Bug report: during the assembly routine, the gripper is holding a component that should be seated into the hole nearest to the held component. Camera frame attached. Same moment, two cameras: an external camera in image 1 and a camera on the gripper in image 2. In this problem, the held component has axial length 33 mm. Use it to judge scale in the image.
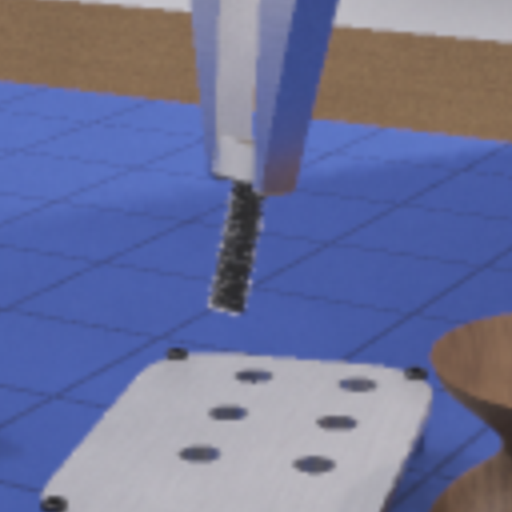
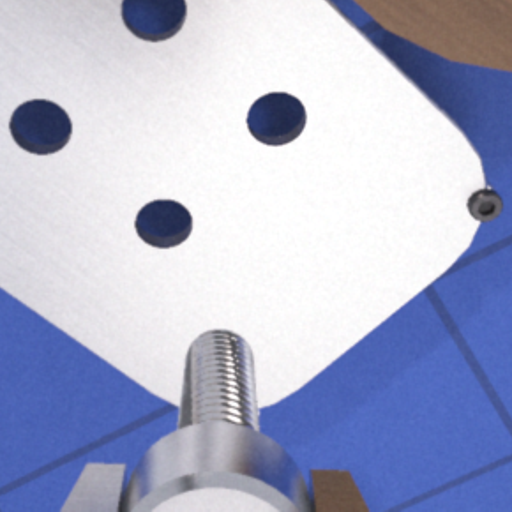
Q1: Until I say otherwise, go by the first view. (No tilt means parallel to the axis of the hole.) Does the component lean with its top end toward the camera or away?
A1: away
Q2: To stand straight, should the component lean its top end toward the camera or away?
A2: toward
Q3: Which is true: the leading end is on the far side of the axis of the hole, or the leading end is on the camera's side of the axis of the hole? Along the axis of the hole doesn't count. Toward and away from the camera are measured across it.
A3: camera's side
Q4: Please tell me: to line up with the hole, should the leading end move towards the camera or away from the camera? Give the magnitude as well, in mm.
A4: 4.6 mm away
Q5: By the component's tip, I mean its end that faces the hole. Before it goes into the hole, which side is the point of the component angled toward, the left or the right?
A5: It's angled toward the left.
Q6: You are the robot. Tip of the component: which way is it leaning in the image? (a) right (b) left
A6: b
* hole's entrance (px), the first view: (200, 454)
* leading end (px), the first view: (226, 309)
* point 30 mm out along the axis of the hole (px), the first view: (198, 312)
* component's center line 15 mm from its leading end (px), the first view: (240, 234)
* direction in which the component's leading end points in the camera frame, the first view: [-0.19, 0.98, 0.12]
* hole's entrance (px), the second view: (164, 223)
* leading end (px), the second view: (220, 359)
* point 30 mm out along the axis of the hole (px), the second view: (161, 364)
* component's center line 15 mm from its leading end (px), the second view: (218, 433)
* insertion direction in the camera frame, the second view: [-0.04, -0.40, 0.92]
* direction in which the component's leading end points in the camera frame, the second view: [0.02, -0.15, 0.99]
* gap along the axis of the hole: 32.1 mm
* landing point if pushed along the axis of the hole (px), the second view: (208, 209)
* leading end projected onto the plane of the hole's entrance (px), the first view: (226, 462)
